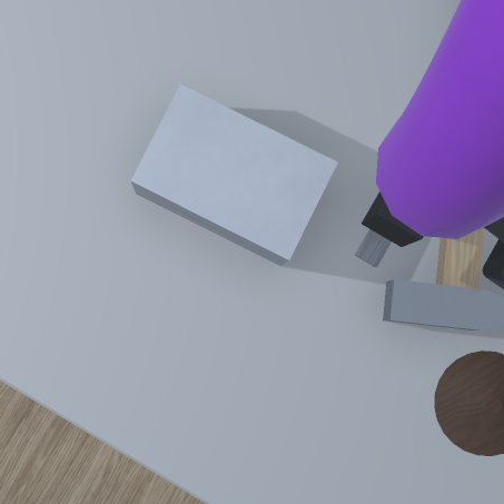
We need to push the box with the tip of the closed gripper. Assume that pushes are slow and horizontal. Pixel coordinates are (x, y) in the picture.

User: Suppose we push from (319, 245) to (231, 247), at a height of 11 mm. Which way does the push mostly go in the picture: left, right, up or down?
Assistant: left

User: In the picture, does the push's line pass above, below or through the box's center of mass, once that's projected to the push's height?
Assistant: Below it

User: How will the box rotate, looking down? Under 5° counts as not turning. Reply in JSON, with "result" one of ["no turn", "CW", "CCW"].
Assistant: {"result": "CW"}
